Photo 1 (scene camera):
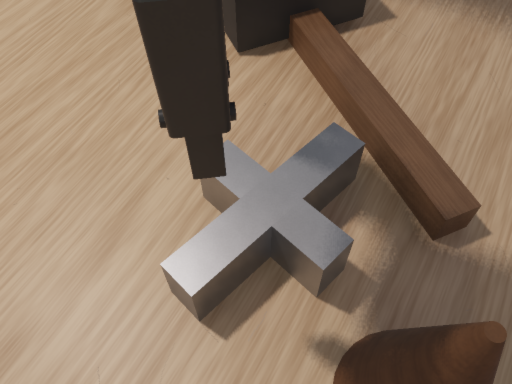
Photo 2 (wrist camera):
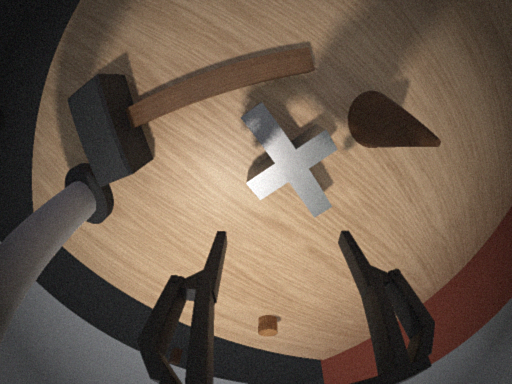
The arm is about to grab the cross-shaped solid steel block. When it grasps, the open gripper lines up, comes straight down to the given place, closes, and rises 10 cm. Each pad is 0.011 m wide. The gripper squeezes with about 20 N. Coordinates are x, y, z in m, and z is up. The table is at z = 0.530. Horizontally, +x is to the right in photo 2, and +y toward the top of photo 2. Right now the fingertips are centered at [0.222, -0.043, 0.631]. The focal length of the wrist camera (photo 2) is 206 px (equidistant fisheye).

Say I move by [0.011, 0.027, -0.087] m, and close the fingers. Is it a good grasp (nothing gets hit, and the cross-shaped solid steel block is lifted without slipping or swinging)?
Yes.

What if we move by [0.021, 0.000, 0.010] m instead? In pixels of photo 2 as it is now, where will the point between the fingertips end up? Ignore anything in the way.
[319, 247]

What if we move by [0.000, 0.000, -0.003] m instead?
[284, 236]

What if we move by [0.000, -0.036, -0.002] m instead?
[280, 272]

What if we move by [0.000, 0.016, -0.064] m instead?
[278, 178]
